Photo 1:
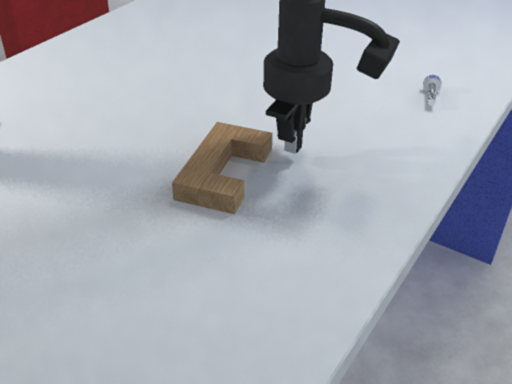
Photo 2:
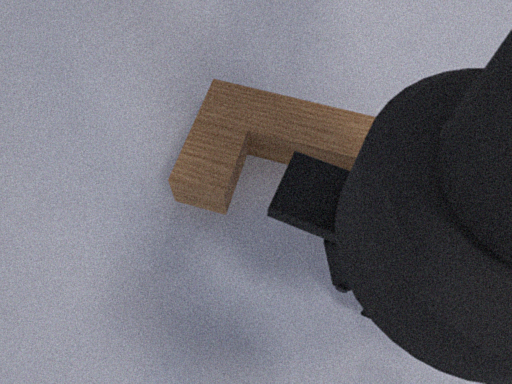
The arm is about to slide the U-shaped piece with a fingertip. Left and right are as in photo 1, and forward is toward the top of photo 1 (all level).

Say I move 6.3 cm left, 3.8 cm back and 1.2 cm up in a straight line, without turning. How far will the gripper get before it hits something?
All the way
